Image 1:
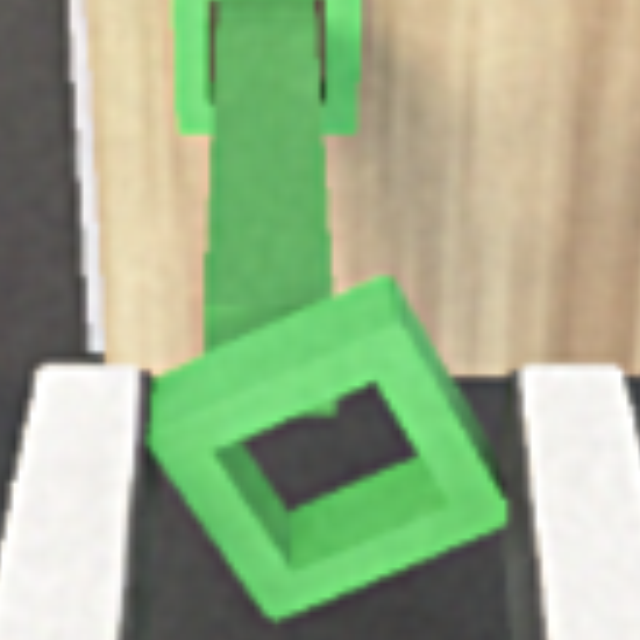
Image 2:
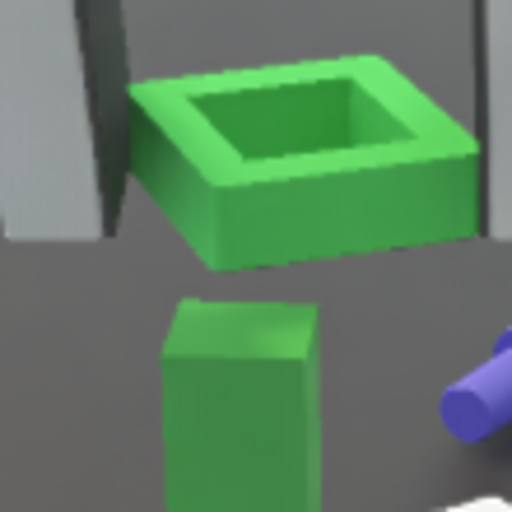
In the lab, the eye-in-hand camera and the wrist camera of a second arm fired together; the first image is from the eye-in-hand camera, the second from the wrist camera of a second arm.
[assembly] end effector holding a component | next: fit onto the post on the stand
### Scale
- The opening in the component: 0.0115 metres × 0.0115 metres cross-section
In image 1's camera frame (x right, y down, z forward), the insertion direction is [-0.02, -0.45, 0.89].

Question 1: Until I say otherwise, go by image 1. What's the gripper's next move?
Swing the component's tail end 2 degrees left and 3 degrees closer to the camera, pivoting on its leading end. Turn it 26 degrees clockwise, as seen from its tail end. Shift the component 3.8 mm left. Then push it straight on.

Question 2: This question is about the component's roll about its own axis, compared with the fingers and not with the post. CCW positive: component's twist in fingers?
+26°

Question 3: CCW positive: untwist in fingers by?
-26°
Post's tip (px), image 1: (269, 360)
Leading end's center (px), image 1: (326, 421)
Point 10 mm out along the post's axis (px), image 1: (269, 444)
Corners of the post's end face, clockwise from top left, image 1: (202, 304), (334, 303), (334, 414), (205, 415)
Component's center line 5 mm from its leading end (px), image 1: (331, 470)
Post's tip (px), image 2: (241, 329)
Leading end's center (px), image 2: (298, 202)
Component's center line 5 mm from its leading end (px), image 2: (299, 130)
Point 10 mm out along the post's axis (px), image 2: (237, 185)
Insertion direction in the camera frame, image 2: [0.05, 0.94, 0.35]
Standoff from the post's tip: 8.6 mm
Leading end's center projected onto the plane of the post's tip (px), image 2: (300, 326)
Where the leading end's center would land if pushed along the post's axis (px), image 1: (322, 350)
